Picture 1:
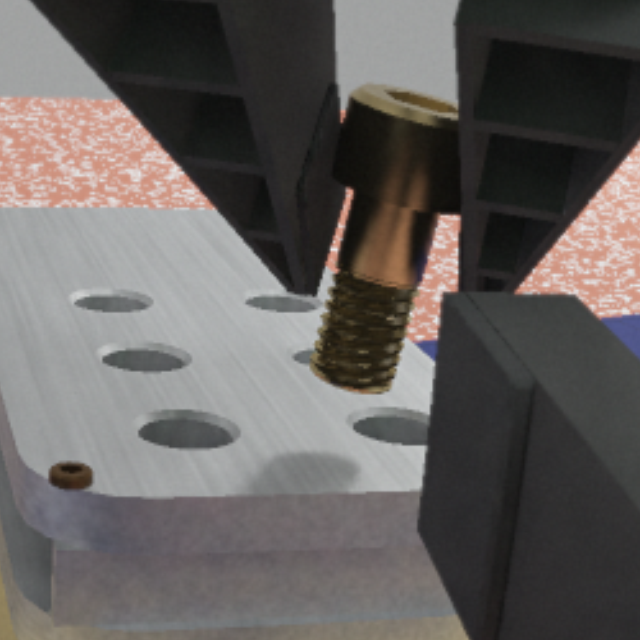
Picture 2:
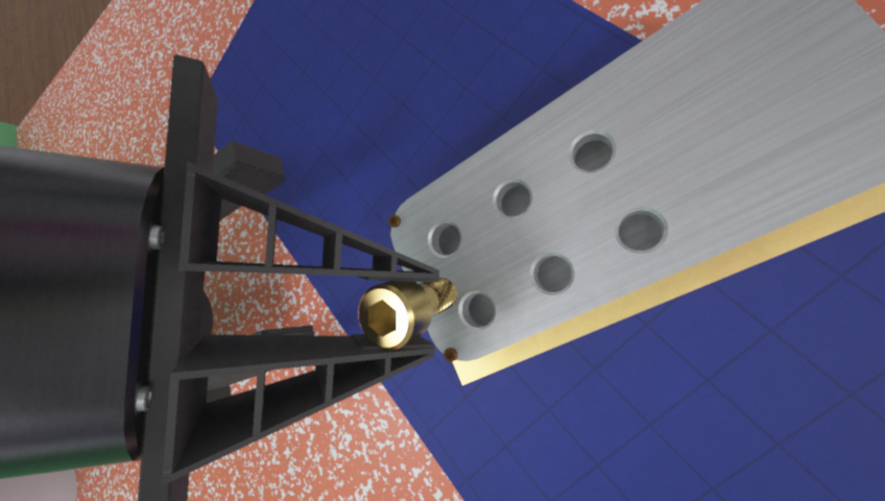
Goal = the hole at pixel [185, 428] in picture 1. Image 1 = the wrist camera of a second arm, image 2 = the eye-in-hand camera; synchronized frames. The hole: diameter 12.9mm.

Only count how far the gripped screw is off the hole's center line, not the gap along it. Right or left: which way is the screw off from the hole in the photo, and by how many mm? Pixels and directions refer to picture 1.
Right, 21.4 mm
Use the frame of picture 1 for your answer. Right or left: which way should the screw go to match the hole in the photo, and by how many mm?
Left, 21.4 mm
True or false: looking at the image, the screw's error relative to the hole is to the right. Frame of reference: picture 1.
True
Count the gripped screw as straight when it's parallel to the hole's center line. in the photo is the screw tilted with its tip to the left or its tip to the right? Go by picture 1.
left
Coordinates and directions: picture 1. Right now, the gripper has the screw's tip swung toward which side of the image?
Left
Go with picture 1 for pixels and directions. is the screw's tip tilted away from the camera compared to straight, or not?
yes
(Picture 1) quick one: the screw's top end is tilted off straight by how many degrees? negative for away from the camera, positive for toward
+1.7°
